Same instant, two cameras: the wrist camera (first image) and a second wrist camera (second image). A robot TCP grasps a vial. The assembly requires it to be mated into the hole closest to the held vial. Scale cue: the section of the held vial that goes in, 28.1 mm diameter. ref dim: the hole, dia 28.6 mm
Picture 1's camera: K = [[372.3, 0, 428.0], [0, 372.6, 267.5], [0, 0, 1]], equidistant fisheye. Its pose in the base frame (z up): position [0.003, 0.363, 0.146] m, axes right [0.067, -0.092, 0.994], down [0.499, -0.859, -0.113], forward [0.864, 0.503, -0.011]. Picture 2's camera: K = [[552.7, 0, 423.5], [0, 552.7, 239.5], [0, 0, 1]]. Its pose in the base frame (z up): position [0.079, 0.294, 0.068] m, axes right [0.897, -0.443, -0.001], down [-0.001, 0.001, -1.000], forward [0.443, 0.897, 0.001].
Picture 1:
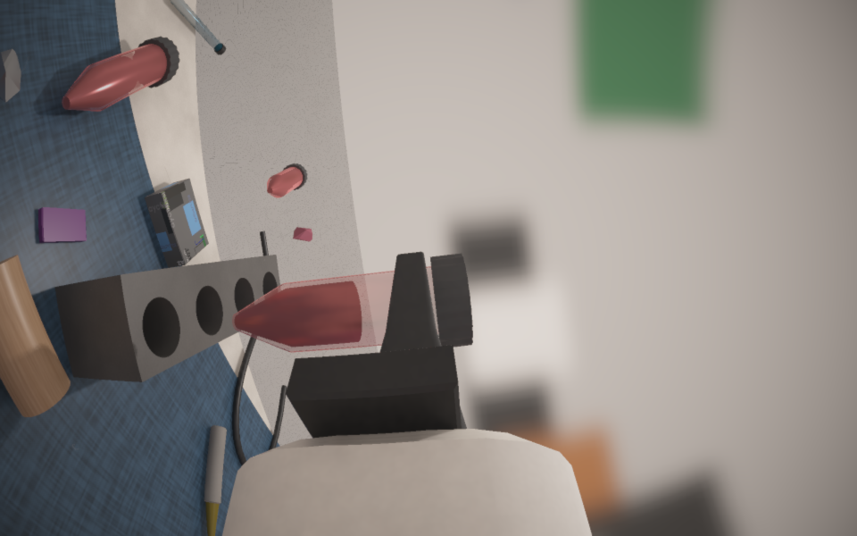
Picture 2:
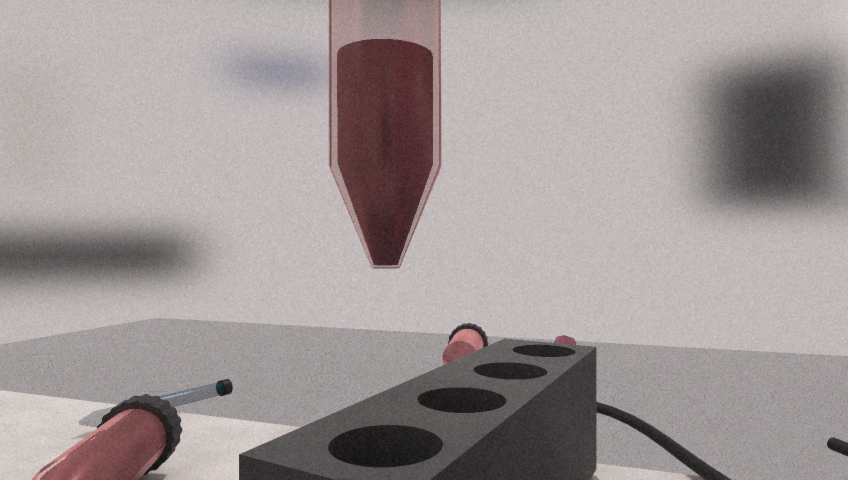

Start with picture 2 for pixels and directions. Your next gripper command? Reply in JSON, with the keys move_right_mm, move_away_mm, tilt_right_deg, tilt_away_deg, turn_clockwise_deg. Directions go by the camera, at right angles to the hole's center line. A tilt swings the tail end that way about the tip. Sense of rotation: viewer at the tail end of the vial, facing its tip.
{"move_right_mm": 0.0, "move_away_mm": 0.0, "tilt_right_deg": 0, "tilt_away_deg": 0, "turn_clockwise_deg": 0}
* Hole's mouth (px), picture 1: (162, 327)
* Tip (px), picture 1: (236, 322)
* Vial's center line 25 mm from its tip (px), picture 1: (288, 317)
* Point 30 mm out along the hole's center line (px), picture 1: (210, 324)
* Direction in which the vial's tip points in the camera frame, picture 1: [-0.99, 0.11, 0.01]
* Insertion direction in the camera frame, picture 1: [-0.99, 0.11, 0.01]
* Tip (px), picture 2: (385, 268)
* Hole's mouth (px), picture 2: (385, 444)
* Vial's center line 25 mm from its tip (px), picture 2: (385, 168)
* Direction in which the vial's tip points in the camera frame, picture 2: [0.00, 1.00, 0.00]
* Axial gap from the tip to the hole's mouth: 44 mm
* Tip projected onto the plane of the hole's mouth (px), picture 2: (385, 443)
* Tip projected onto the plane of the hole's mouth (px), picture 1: (162, 327)
